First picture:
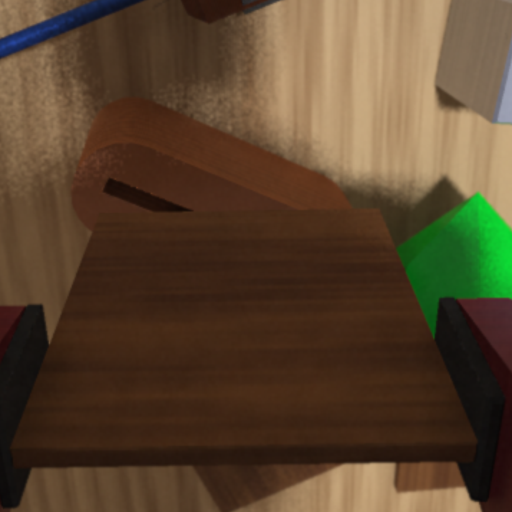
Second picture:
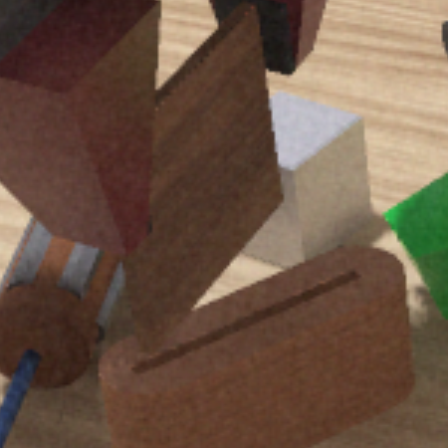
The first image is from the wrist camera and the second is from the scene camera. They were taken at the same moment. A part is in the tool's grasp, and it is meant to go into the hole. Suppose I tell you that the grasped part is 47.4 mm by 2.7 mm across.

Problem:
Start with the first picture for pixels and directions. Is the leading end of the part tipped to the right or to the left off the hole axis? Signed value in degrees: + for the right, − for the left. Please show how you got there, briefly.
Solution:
Leading end at [238, 217]
30 mm back along its center line: [241, 342]
If it were straight, that would be at [264, 331]
The difference has a component of 25.2 px to the left
At about 7.95 px/mm, that's 25.2 / 7.95 = 3.2 mm
Its back end leans asin(3.2 / 30) = 6° that way, so its leading end points to the right
Final answer: 6
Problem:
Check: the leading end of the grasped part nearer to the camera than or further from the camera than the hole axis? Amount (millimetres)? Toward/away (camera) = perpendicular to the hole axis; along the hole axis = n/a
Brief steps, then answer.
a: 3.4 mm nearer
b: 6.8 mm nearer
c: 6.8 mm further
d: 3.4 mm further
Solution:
The first picture: leading end at [238, 217], hole at [225, 232]
The second picture: leading end at [214, 274], hole at [247, 320]
Let g be the gap along the axis, d the offset away from the first picture's camera, and s the offset to the right in the first picture
s ≈ 2.8 mm
In the first picture it looks -2.2 mm out along the axis: 0.5 g + 0.87 d - 0.02 s = -2.2
In the second picture it looks 9.4 mm out along the axis: 0.82 g - 0.25 d + 0.52 s = 9.4
Solving: g = 7.6 mm, d = -6.8 mm
Final answer: b
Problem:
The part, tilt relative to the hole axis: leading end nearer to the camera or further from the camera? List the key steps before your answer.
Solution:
Leading end at [238, 217]
30 mm back along its center line: [241, 342]
If it were straight, that would be at [264, 331]
The difference has a component of 6.5 px further from the camera
At about 6.62 px/mm, that's 6.5 / 6.62 = 1.0 mm
Its back end leans asin(1.0 / 30) = 2° that way, so its leading end points nearer to the camera
Final answer: nearer
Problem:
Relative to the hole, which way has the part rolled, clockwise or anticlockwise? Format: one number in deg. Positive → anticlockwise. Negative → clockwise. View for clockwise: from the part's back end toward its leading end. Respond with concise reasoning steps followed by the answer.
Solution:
Across its leading end, its midline runs from [100, 219] to [378, 214]
Matched to the hole, that would run from [110, 160] to [358, 269]
So it's rolled about 28° anticlockwise
Final answer: 28
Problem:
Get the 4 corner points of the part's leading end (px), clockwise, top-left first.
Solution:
[99, 212], [378, 207], [377, 221], [101, 226]
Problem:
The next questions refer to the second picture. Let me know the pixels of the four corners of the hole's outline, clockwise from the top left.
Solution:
[129, 366], [351, 269], [360, 276], [137, 374]
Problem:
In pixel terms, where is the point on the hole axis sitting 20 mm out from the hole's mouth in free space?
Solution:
[235, 231]
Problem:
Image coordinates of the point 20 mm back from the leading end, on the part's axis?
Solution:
[200, 191]
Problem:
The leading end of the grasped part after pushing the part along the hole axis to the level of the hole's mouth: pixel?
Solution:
[219, 307]
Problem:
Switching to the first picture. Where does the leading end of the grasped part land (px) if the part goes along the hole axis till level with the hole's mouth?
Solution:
[234, 197]
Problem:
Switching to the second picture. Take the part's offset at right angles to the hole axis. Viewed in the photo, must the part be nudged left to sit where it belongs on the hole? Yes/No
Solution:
No
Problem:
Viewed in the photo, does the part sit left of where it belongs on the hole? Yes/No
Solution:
Yes
